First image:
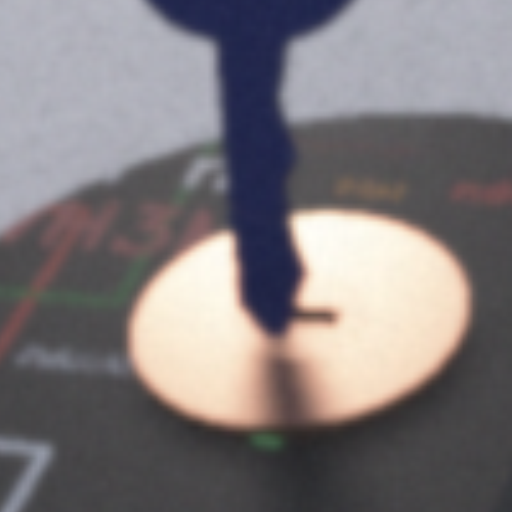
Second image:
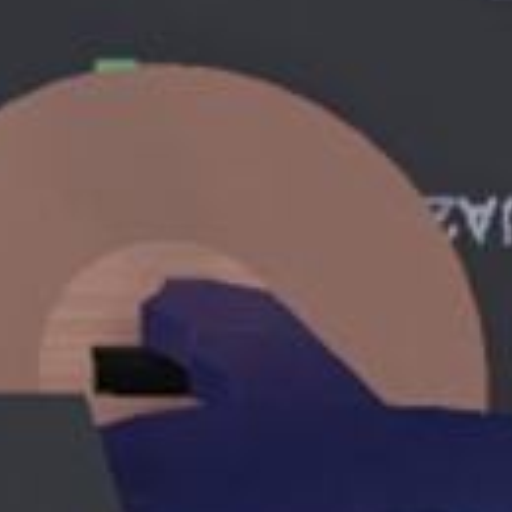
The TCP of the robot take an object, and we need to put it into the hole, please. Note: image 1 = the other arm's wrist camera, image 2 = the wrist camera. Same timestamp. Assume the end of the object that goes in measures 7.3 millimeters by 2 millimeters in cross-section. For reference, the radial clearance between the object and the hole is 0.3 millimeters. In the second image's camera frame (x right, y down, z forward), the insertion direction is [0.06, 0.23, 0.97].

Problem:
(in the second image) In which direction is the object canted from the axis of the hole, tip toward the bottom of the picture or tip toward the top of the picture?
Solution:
Up

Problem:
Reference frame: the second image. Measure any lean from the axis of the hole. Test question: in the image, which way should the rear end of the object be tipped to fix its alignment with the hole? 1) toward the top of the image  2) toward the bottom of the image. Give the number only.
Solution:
1

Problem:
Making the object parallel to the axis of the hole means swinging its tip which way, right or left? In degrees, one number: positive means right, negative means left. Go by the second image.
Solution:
+3

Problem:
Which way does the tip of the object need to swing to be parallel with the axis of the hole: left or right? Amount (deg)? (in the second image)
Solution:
3 degrees right

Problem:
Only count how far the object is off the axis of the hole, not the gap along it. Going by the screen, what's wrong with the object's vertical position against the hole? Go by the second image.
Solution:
It's high

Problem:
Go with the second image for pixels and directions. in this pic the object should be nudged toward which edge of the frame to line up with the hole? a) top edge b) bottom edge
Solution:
b

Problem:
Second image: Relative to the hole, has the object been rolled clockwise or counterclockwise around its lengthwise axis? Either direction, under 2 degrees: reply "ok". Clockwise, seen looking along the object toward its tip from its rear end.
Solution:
ok

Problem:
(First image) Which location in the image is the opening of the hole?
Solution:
(299, 315)

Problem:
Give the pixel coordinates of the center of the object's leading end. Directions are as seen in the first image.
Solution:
(278, 333)

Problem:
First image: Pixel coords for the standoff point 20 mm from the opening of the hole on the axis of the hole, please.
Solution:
(271, 141)

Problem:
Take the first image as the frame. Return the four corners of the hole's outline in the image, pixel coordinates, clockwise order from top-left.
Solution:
(264, 302), (343, 310), (335, 327), (255, 320)

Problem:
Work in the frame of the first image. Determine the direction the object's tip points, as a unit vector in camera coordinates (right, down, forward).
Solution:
[0.05, 0.97, 0.23]

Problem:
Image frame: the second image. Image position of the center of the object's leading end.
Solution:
(185, 297)

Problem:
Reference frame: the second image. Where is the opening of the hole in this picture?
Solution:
(170, 370)

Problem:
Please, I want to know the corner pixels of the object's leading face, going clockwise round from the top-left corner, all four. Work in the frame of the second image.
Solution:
(164, 278), (207, 278), (206, 317), (164, 317)

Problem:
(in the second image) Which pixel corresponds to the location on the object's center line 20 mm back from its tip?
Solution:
(270, 392)

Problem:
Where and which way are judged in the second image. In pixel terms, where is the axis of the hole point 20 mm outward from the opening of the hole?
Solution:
(224, 327)

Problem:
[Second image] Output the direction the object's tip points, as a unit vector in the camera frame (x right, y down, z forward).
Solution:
[0.00, -0.10, 1.00]

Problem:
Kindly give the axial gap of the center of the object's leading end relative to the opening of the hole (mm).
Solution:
0.5

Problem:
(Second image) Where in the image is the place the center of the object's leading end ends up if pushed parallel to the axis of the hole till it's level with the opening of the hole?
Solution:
(184, 299)

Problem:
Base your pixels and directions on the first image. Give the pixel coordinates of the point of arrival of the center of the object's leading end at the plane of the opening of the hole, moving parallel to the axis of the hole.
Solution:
(279, 338)
